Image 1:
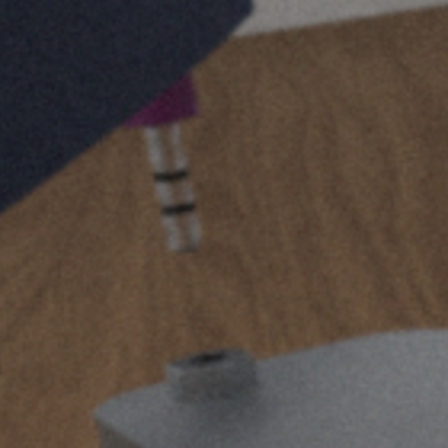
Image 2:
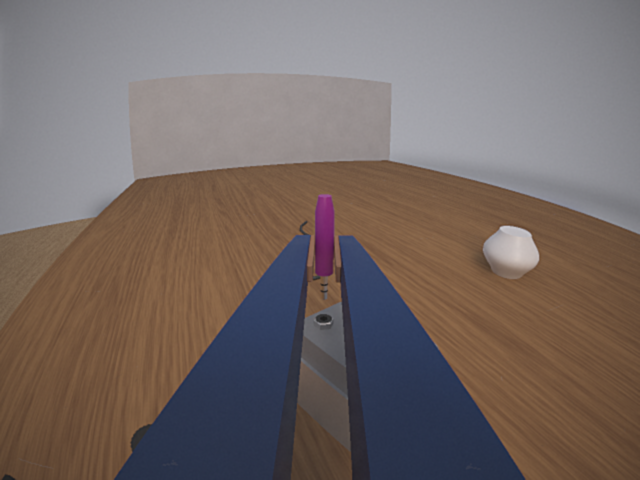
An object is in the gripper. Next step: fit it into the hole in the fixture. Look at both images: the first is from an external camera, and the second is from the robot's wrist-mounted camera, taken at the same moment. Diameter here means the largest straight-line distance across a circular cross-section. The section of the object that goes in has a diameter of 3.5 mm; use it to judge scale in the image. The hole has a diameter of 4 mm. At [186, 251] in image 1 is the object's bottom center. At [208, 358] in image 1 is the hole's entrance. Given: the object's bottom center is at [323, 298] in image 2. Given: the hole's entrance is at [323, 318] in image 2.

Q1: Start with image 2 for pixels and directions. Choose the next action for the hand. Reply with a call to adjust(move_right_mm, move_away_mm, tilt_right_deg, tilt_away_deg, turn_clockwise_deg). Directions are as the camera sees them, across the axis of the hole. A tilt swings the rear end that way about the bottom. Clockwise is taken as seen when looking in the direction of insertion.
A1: adjust(0.0, 0.1, 0, 0, 0)
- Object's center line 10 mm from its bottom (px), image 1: [167, 157]
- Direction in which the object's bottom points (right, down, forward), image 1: [0.13, 0.93, 0.35]
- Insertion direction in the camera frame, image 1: [0.13, 0.93, 0.34]
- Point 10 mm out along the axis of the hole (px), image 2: [323, 301]
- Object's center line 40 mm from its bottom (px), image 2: [324, 217]
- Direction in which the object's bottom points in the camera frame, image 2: [0.00, 0.93, 0.36]
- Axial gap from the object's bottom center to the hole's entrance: 11.9 mm
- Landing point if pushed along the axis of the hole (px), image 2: [323, 318]
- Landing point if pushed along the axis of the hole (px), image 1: [208, 359]
